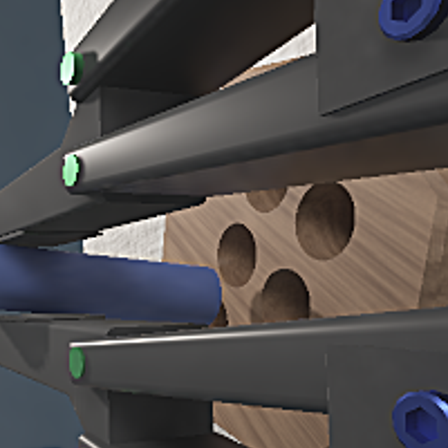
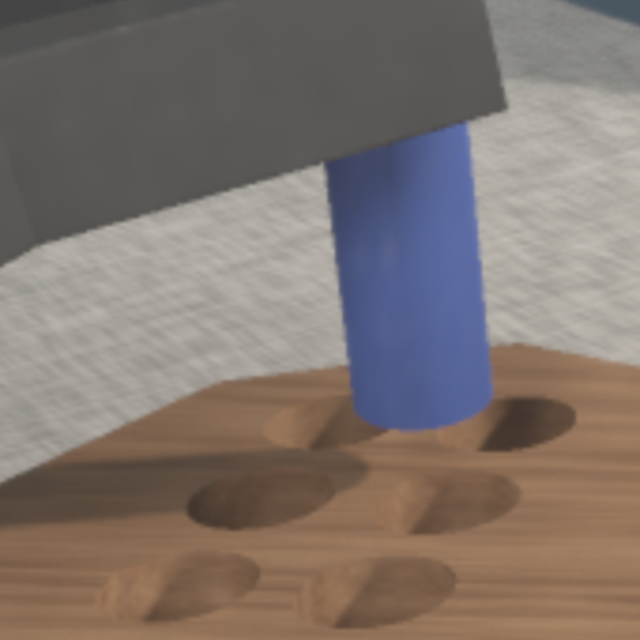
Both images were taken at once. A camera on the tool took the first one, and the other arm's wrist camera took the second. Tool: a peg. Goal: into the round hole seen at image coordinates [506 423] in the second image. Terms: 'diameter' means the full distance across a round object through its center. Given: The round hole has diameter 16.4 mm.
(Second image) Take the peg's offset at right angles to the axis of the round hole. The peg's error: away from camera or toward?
Toward the camera.

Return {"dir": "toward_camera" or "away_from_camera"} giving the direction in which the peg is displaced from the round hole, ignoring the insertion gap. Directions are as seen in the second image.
{"dir": "toward_camera"}

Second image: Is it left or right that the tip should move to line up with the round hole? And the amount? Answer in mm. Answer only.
right, 8.9 mm

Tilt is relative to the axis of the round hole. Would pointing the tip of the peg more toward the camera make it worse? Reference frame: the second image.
No

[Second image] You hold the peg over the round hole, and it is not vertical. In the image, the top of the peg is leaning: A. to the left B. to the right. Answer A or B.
B

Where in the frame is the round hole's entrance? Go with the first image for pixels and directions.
(210, 322)

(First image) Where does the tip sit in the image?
(203, 297)

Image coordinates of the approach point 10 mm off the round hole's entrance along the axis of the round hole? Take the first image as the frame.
(177, 323)

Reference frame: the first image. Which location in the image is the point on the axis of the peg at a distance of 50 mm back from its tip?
(11, 278)

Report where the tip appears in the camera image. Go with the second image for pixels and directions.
(423, 397)

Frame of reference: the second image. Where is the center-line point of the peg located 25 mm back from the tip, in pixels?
(401, 192)

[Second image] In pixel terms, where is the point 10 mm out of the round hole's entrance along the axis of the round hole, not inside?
(496, 345)

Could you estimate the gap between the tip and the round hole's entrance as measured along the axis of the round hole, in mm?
8.4 mm

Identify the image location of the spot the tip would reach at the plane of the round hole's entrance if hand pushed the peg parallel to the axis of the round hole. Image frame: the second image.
(432, 465)

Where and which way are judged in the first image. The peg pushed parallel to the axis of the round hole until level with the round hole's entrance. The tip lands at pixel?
(233, 296)
